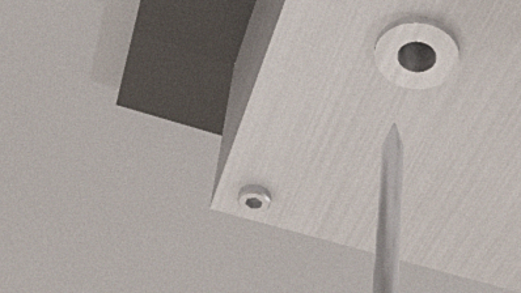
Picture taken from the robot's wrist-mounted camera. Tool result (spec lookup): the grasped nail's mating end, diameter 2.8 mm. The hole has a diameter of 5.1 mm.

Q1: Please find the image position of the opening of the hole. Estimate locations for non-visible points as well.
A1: (416, 57)

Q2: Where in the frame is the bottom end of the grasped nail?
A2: (394, 123)

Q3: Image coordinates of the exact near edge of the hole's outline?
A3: (417, 41)

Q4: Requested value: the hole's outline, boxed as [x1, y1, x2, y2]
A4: [397, 41, 436, 72]

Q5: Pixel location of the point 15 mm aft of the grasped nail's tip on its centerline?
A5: (389, 217)

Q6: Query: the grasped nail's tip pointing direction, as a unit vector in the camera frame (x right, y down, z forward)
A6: [0.00, -0.83, 0.56]

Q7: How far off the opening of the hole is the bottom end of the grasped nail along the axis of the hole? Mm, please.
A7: 11.9 mm

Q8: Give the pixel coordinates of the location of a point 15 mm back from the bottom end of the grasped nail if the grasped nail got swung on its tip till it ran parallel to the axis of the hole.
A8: (389, 217)

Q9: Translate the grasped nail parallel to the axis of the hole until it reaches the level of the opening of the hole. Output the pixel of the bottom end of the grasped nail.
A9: (397, 57)

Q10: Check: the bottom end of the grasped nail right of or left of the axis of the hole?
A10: left

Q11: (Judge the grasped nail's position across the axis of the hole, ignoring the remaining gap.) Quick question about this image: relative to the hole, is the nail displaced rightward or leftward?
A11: It's displaced leftward.

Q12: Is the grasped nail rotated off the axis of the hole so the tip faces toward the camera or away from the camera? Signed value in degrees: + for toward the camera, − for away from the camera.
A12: 0.0

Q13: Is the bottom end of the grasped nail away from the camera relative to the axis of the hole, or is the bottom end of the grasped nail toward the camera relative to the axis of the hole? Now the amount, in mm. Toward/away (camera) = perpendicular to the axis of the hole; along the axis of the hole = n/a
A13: 0.3 mm away
